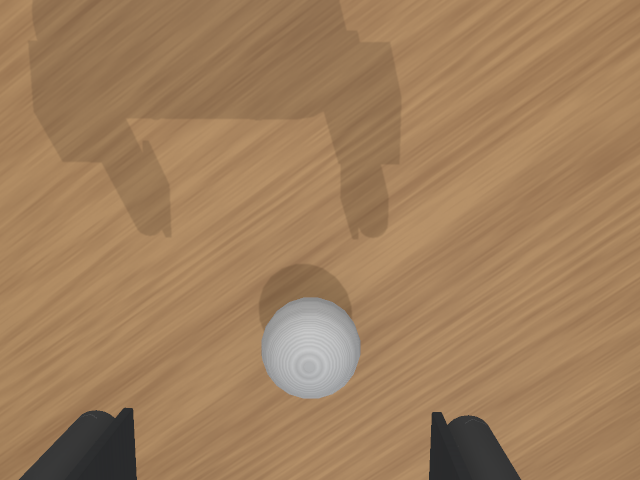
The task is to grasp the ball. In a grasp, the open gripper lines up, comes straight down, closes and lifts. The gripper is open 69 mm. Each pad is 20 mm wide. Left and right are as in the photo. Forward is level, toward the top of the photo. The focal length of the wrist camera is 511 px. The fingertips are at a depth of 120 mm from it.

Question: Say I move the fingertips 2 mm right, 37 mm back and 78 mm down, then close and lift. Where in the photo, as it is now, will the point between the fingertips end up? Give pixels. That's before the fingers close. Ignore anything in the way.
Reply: (305, 427)

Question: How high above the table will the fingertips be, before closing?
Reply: 23 mm

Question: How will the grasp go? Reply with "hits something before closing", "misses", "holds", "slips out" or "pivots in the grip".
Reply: misses
